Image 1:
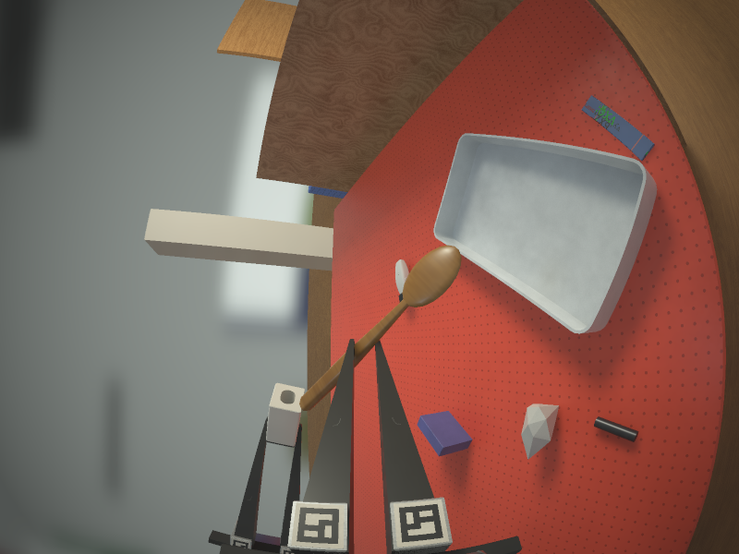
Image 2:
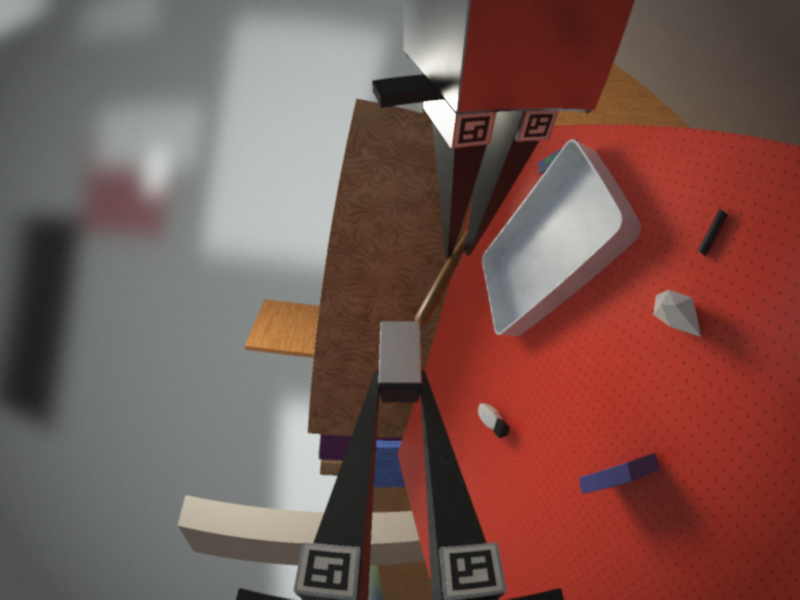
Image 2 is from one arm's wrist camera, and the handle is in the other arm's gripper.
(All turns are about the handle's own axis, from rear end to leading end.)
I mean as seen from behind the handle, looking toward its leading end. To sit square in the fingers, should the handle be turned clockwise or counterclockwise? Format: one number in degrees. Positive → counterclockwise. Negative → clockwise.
-34
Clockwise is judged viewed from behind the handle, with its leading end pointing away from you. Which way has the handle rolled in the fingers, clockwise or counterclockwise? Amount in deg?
34 degrees counterclockwise
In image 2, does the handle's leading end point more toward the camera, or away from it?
Toward
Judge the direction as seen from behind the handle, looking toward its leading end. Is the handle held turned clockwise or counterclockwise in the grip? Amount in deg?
34 degrees counterclockwise
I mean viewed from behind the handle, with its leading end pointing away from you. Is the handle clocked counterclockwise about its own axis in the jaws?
Yes
